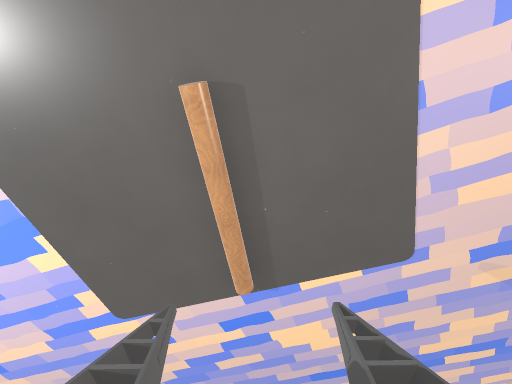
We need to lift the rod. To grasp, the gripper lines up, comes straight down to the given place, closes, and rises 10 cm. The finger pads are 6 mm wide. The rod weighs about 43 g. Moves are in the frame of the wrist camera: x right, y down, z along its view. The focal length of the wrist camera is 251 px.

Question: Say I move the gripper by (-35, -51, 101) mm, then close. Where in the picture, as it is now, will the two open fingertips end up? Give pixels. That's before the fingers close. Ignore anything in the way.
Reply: (173, 201) and (261, 200)

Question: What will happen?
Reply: It's held firmly, and lifts cleanly.

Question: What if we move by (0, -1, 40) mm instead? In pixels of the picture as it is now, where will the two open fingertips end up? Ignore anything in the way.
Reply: (195, 279) and (314, 278)

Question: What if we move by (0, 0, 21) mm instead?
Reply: (187, 291) and (321, 290)
